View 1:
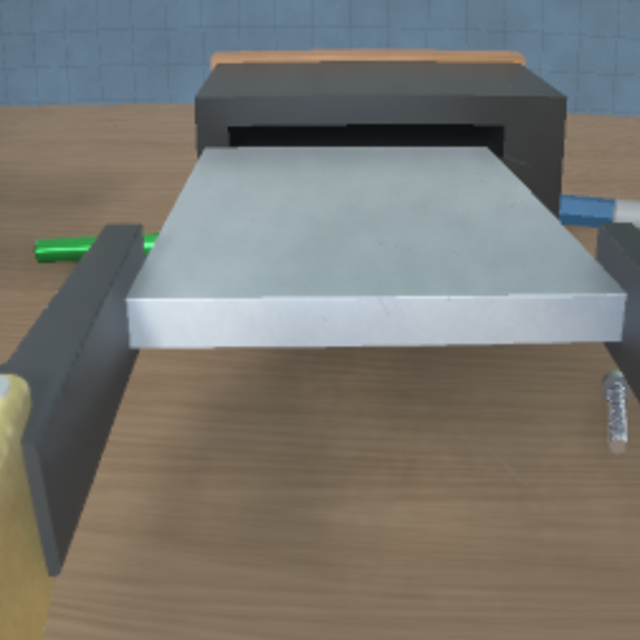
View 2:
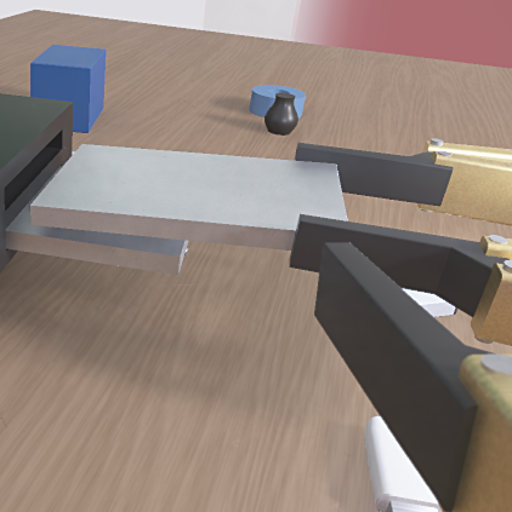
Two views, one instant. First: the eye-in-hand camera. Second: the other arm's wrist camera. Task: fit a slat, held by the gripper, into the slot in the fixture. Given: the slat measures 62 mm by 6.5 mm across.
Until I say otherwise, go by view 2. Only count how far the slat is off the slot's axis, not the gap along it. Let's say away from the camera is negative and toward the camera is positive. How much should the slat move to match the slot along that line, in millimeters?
-3.9 mm
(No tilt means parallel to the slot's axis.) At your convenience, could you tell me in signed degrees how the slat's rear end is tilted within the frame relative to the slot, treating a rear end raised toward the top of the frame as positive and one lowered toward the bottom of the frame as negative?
+3°
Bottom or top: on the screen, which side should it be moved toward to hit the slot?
top
